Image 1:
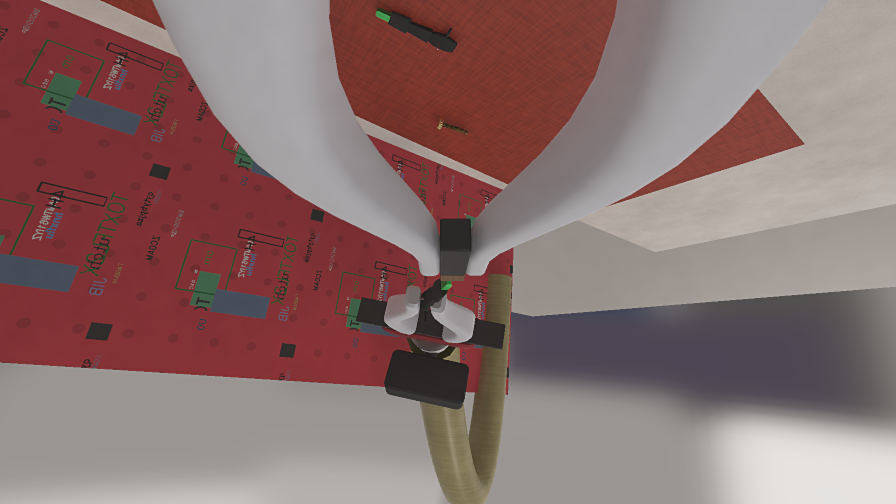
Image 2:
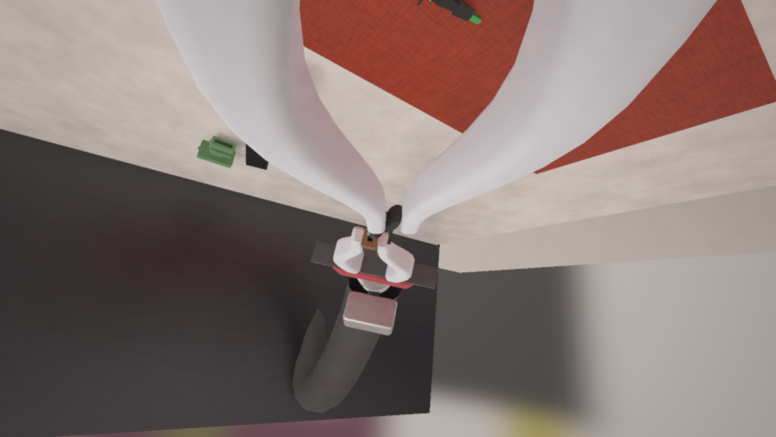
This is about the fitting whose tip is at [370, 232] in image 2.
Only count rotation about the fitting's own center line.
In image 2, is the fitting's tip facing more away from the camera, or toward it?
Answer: Away
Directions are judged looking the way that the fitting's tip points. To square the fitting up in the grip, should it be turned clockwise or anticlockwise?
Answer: Anticlockwise
